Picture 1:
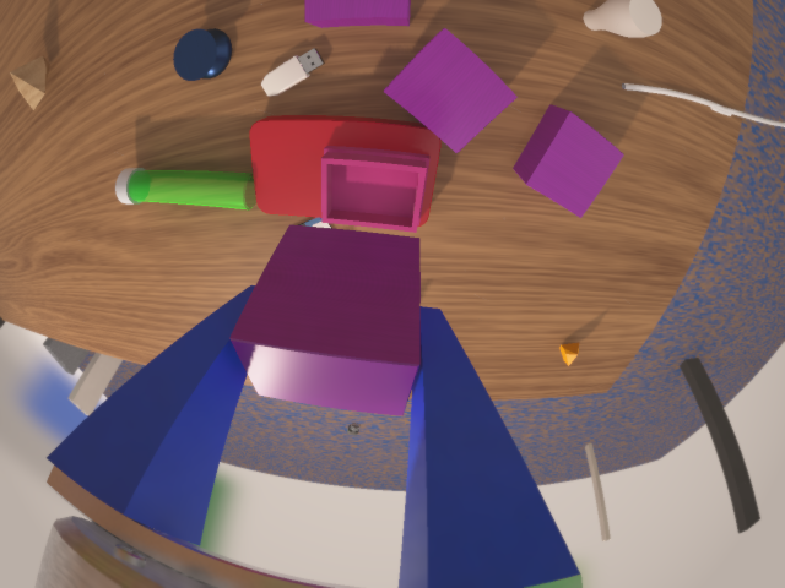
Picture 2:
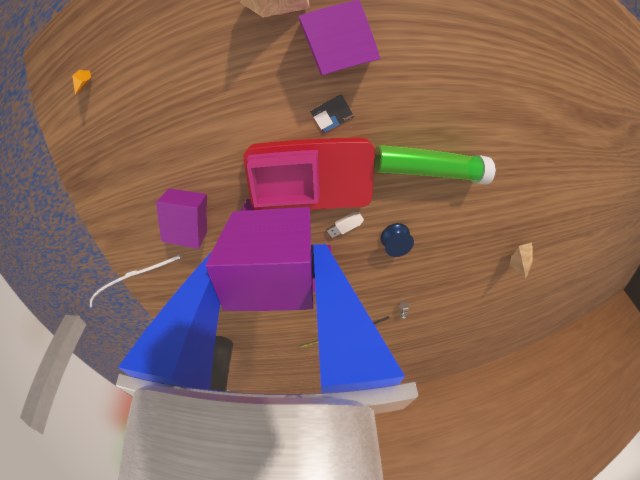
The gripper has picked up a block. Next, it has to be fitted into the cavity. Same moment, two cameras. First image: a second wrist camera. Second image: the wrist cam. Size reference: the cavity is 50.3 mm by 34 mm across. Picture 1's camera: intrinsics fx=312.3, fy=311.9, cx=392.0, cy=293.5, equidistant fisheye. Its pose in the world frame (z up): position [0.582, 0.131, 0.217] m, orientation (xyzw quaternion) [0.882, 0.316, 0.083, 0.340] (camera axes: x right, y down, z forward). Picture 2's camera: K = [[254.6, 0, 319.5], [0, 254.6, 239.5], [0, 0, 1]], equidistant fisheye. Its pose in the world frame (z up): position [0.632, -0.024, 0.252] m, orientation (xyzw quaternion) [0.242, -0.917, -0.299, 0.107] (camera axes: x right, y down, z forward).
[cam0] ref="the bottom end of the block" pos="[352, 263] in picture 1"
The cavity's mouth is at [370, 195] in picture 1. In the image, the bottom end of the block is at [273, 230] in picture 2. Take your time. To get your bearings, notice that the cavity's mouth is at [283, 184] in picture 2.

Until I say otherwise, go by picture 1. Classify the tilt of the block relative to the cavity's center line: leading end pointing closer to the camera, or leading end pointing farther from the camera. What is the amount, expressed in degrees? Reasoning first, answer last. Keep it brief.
If it were straight, the block would be seen about 37° from end-on
It's seen about 40° from end-on
Its back end leans 40 - 37 = 3° farther from the camera, so its leading end points closer to the camera
Final answer: closer, 3°

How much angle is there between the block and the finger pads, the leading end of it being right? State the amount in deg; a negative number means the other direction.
-1

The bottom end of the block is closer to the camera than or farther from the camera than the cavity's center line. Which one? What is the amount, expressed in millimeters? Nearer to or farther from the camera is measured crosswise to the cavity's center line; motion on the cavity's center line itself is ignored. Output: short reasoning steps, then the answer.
Picture 1: leading end at [352, 263], cavity at [370, 195]
Picture 2: leading end at [273, 230], cavity at [283, 184]
Let g be the gap along the axis, d the offset away from picture 1's camera, and s the offset to the right in picture 1
s ≈ 1.4 mm
In picture 1 it looks 26.0 mm out along the axis: 0.41 g + 0.91 d - 0.01 s = 26.0
In picture 2 it looks 29.1 mm out along the axis: 0.42 g - 0.91 d + 0.04 s = 29.1
Solving: g = 66.3 mm, d = -1.3 mm
Final answer: closer, 1.3 mm
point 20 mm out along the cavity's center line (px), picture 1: [365, 211]
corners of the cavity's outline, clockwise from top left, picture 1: [326, 164], [419, 172], [411, 227], [327, 218]
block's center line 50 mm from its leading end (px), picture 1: [325, 379]
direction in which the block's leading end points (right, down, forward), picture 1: [0.06, -0.70, 0.71]
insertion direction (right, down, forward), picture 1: [0.07, -0.65, 0.75]
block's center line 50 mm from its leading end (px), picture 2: [261, 287]
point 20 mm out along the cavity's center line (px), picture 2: [281, 194]
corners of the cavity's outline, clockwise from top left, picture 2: [251, 168], [312, 163], [314, 200], [257, 203]
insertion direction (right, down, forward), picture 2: [-0.05, -0.60, 0.80]
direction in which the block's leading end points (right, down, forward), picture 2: [-0.04, -0.55, 0.83]
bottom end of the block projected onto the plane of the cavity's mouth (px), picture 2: [281, 185]
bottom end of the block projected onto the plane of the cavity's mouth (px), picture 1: [373, 194]

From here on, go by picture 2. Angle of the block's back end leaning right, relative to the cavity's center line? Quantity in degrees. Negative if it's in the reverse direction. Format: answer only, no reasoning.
-1

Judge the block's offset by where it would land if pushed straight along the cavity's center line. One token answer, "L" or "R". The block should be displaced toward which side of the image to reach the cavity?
R

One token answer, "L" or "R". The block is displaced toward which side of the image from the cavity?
L
